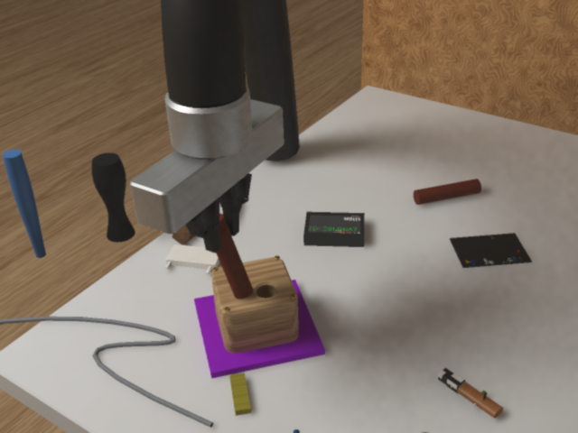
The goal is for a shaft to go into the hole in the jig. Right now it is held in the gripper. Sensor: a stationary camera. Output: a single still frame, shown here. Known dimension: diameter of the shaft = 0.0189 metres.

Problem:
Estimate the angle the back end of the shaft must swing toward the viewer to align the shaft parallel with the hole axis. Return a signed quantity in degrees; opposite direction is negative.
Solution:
4

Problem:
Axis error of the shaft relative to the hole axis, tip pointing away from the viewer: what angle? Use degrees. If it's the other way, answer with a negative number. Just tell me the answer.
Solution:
-4

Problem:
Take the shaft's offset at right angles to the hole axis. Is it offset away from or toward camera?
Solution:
Toward

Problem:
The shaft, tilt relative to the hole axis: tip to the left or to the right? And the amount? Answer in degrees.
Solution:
right, 14 degrees

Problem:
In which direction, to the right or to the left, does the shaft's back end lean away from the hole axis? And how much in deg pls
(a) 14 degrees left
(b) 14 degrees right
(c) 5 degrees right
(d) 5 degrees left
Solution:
a
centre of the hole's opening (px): (266, 289)
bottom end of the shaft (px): (243, 292)
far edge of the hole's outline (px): (265, 283)
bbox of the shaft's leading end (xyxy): [234, 286, 253, 299]
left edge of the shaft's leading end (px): (234, 295)
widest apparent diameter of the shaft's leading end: 20 px
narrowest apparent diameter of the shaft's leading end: 11 px
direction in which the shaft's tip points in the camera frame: [0.28, 0.82, 0.50]
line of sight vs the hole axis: 50 degrees
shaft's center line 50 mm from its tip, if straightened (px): (239, 250)
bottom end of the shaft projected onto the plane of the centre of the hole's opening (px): (243, 294)
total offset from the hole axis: 0.0217 m
